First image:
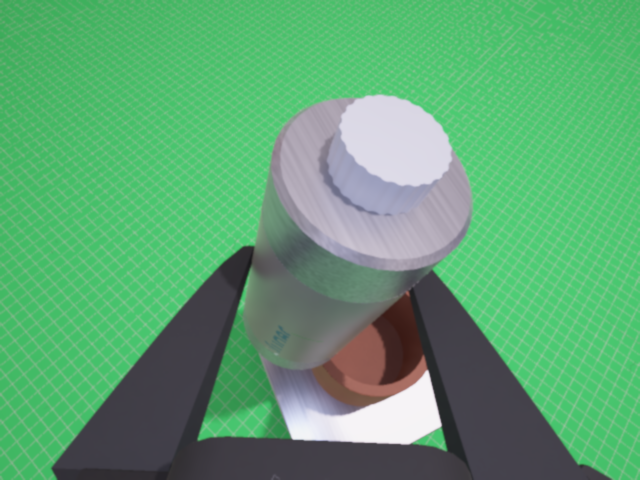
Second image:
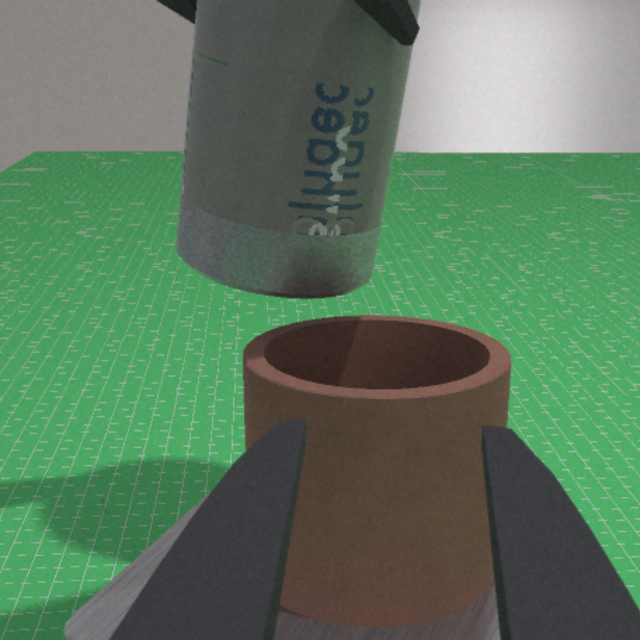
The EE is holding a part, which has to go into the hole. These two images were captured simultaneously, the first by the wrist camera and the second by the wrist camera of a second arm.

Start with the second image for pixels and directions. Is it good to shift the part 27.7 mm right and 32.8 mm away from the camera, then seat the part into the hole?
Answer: No. That move goes the wrong way. Tilt the part's rear end 8° left and 6° away from the camera, pivoting on its bottom. Shift the part 27.7 mm right and 32.8 mm toward the camera. Then slide it straight in.
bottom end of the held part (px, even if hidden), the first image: (297, 315)
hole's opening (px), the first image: (374, 329)
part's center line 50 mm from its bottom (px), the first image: (318, 277)
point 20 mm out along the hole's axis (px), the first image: (380, 319)
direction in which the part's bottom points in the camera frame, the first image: [-0.22, 0.47, 0.85]
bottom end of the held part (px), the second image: (274, 264)
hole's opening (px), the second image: (376, 351)
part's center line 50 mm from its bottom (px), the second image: (298, 84)
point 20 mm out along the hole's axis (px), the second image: (378, 276)
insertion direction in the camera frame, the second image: [-0.02, 0.94, 0.35]
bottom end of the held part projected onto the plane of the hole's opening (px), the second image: (275, 316)
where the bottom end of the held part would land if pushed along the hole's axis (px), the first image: (297, 323)
